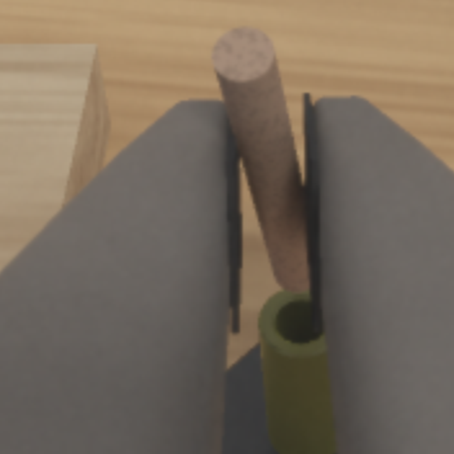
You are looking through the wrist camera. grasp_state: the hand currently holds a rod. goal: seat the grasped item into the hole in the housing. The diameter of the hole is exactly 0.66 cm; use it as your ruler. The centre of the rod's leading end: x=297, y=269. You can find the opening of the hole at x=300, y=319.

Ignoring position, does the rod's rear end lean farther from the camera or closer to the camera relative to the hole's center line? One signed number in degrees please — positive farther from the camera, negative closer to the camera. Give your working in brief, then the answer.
If it were straight, the rod would be seen about 37° from end-on
It's seen about 24° from end-on
Its rear end leans 37 - 24 = 13° closer to the camera, so its bottom points farther from the camera
Answer: -13
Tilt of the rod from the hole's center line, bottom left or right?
right
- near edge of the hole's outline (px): x=302, y=341
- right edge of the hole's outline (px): x=326, y=317
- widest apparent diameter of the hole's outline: 52 px
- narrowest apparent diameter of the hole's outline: 44 px
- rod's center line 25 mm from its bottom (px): x=274, y=178
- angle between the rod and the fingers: 45 degrees
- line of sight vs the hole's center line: 35 degrees
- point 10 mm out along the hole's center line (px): x=298, y=271
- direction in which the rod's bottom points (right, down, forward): [0.12, 0.56, 0.82]
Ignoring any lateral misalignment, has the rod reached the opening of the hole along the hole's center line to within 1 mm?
no
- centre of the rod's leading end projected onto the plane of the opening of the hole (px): x=299, y=314
